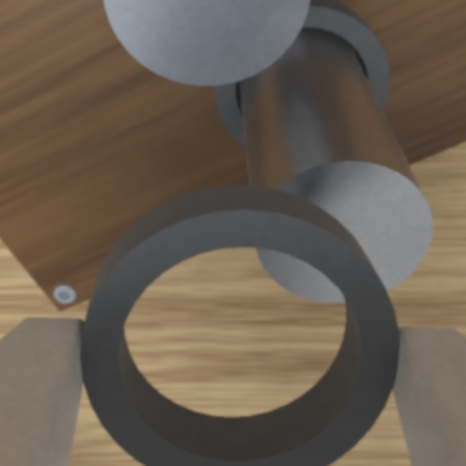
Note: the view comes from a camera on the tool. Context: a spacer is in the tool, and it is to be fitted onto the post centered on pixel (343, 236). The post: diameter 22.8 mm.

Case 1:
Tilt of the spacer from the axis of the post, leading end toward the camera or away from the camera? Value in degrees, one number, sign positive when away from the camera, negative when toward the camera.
12

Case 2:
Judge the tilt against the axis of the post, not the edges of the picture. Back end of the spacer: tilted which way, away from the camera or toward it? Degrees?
Toward the camera, 12°

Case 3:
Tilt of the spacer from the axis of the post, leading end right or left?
left

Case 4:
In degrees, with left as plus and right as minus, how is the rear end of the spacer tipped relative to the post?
-5°

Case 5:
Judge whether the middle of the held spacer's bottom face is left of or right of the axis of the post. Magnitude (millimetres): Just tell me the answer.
left, 14.3 mm

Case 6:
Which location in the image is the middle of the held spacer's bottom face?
(235, 321)

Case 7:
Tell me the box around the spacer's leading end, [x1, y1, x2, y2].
[89, 185, 380, 444]

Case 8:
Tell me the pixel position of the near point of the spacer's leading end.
(207, 187)

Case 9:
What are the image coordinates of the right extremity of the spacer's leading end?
(379, 296)

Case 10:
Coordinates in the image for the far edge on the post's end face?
(351, 302)

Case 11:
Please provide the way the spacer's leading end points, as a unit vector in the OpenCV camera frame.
[-0.02, -0.24, 0.97]

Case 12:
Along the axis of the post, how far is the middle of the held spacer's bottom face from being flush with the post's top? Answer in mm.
14.6 mm

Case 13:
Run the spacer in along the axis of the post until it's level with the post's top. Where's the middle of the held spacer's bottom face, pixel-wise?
(231, 237)

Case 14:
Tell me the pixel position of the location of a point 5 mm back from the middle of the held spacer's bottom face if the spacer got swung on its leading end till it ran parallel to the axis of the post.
(236, 357)
